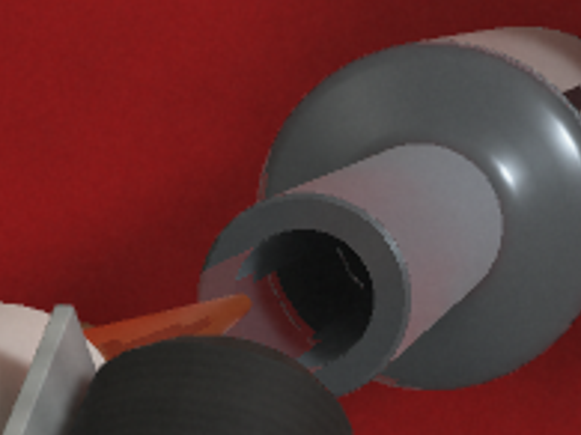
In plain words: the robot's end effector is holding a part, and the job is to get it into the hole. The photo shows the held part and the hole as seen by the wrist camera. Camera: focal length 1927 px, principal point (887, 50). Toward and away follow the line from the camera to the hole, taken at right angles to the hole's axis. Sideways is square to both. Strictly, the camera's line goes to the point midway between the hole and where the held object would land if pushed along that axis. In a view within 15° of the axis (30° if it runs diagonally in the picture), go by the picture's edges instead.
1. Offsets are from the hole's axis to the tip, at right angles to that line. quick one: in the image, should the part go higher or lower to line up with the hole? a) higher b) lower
b
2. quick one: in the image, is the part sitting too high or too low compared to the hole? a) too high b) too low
a
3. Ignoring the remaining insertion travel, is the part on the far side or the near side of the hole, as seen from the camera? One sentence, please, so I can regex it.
It is on the far side.
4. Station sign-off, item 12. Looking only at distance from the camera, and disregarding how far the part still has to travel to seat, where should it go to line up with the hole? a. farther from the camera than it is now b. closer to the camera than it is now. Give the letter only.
b
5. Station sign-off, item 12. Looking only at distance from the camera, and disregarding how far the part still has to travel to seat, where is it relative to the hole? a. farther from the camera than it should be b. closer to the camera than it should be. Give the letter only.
a
